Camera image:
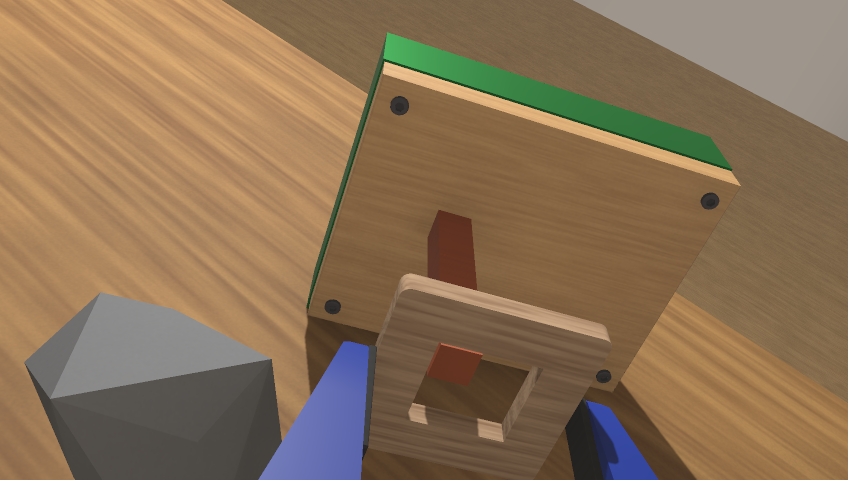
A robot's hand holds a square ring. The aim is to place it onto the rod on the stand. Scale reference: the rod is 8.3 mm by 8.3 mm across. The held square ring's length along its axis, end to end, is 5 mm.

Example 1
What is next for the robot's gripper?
It's lined up and straight, so slide it straight on.
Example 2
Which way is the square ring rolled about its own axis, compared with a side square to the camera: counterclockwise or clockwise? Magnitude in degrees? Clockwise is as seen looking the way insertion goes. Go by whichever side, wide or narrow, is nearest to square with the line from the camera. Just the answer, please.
Clockwise, 23°
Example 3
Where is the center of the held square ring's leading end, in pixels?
(471, 376)
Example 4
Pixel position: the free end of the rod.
(454, 365)
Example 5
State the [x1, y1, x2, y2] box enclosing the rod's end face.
[426, 344, 482, 386]
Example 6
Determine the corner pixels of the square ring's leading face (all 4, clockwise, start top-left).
(403, 270), (610, 325), (528, 465), (344, 424)
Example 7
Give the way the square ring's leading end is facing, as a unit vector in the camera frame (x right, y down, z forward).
[-0.01, -0.54, 0.84]
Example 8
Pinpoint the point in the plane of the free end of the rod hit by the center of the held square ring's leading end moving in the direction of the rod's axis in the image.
(470, 366)
